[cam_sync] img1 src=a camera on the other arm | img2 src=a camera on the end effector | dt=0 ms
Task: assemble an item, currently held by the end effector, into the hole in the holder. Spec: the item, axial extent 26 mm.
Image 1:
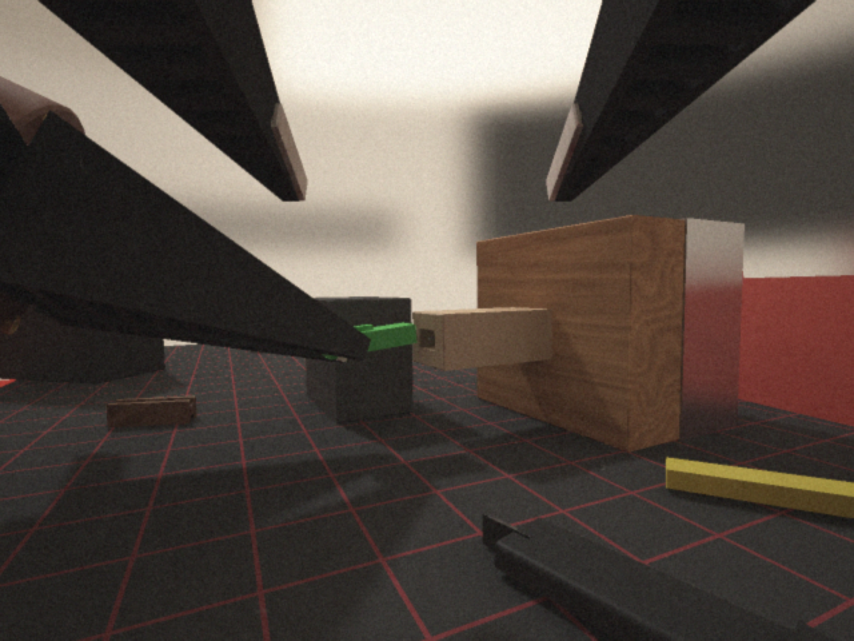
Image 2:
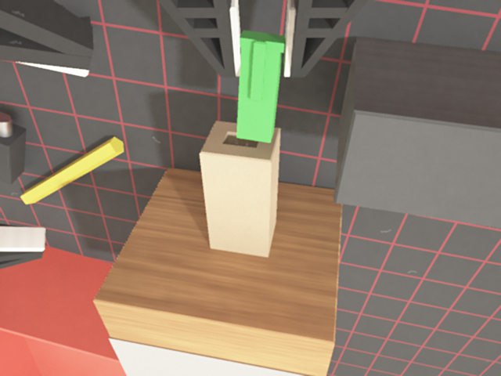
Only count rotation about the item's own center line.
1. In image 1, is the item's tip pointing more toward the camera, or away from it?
Away
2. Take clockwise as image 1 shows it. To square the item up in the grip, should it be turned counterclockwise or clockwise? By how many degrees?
Counterclockwise, 9 deg
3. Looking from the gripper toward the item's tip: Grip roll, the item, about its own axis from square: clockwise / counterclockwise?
Clockwise
